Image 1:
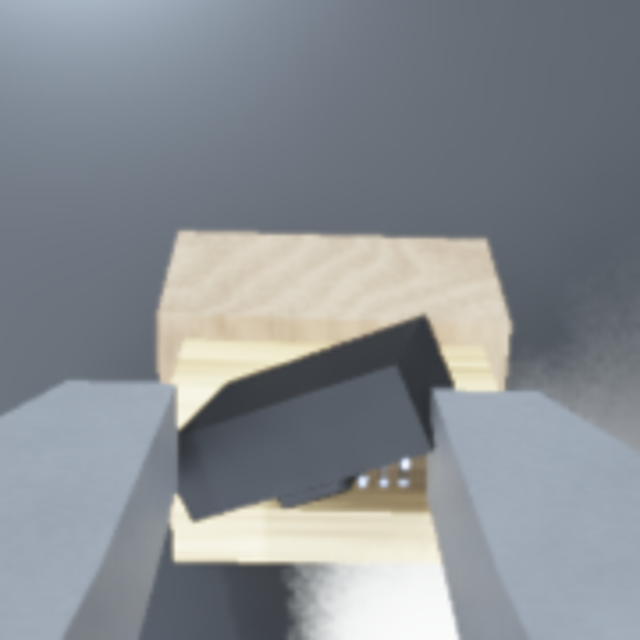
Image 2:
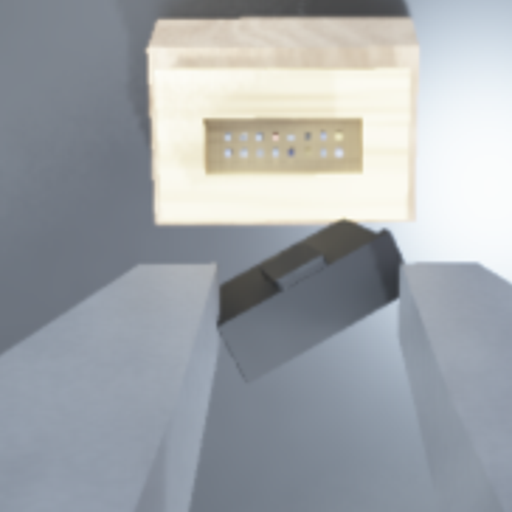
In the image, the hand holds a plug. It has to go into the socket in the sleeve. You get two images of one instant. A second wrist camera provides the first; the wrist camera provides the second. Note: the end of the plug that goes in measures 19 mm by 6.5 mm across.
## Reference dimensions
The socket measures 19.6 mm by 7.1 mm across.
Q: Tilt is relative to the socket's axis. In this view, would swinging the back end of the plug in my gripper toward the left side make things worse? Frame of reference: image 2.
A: No
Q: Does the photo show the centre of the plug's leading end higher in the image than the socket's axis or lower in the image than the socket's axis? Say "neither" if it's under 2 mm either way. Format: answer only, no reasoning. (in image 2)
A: lower
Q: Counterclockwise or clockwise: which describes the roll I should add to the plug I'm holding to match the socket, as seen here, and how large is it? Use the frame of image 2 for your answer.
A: Clockwise, 25°.
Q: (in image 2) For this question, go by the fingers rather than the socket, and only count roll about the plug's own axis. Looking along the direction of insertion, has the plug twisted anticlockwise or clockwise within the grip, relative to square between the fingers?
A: anticlockwise
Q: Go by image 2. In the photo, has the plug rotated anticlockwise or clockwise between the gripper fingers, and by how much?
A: It has rotated 26° anticlockwise between the fingers.
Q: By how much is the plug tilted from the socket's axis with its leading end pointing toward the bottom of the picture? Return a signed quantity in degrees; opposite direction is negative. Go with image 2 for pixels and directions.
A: 1
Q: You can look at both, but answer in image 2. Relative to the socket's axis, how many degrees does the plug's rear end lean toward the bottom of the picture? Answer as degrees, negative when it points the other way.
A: -1
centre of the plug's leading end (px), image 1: (338, 382)
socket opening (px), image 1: (333, 478)
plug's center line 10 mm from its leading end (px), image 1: (304, 427)
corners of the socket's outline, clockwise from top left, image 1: (231, 442), (436, 447), (432, 513), (231, 509)
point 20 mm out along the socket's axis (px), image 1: (336, 582)
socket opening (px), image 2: (283, 146)
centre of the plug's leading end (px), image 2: (284, 279)
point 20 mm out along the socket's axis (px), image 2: (280, 164)
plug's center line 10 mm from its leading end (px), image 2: (308, 298)
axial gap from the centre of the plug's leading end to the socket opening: 11 mm
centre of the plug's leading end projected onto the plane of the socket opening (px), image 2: (285, 259)
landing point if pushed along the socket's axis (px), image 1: (336, 338)
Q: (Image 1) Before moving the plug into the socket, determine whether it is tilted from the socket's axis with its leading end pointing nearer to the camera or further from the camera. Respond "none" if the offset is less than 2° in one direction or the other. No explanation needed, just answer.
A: none
